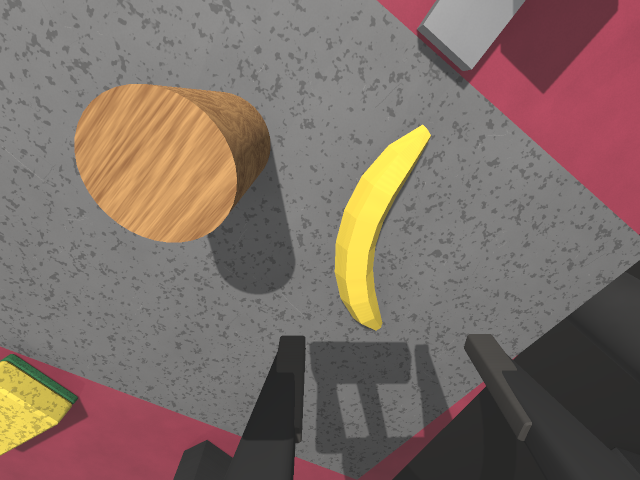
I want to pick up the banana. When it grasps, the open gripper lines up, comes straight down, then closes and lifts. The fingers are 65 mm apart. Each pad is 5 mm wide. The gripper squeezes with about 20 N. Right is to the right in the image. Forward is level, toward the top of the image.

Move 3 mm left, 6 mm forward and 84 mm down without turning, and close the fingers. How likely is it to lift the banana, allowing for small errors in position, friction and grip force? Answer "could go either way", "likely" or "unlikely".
could go either way

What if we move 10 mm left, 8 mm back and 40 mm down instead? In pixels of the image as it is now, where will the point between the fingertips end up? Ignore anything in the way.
[350, 299]

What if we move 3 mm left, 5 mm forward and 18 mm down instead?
[371, 304]

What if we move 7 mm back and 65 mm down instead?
[362, 273]

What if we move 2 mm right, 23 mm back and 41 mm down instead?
[370, 318]

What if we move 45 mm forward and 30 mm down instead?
[380, 211]

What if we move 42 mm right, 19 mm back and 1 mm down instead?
[474, 371]

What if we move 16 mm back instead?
[381, 370]
